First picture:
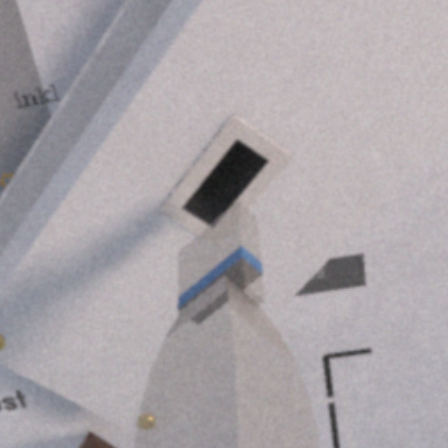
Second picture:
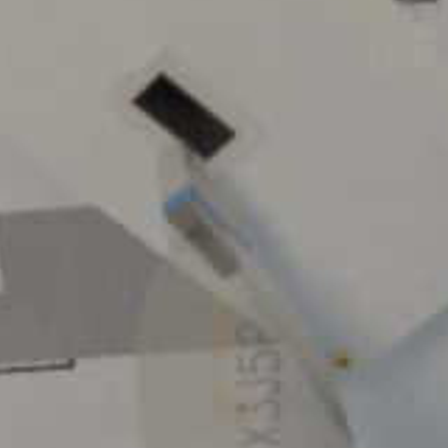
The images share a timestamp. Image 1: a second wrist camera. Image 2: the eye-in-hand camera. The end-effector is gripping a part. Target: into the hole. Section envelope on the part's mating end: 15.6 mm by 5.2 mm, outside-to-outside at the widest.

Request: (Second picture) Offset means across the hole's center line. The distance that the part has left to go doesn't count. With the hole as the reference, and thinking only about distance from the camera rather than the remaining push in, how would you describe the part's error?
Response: Further from the camera than the target
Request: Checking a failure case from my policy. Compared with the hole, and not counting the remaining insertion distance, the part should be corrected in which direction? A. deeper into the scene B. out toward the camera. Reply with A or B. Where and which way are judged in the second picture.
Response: B
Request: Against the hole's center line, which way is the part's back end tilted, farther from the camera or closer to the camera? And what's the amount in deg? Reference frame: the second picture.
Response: 0.4° closer
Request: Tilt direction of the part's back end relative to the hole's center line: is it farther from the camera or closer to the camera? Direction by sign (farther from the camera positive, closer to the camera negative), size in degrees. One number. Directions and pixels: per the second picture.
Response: -0.4
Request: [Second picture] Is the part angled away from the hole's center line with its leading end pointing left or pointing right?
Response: Left
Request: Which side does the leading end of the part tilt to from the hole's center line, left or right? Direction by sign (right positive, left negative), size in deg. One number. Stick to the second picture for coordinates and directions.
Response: -2.7
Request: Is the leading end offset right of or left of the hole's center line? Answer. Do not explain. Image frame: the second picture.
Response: Right
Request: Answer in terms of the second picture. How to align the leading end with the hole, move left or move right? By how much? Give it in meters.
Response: 0.0006 m left
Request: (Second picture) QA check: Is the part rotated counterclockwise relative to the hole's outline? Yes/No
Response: No
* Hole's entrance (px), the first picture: (224, 184)
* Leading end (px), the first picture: (217, 234)
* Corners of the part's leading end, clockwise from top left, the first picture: (180, 250), (237, 201), (255, 217), (198, 265)
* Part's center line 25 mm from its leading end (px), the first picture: (220, 318)
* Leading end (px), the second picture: (195, 177)
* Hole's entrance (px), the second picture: (184, 118)
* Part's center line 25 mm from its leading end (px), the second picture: (215, 268)
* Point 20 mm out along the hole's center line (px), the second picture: (192, 180)
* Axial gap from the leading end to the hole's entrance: 0.0165 m
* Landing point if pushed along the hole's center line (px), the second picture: (189, 126)
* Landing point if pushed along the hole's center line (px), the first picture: (216, 189)
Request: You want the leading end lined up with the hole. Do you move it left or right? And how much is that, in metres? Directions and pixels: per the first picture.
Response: 0.0016 m right
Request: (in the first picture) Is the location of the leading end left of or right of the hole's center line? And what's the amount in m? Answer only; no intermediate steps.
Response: 0.0016 m left
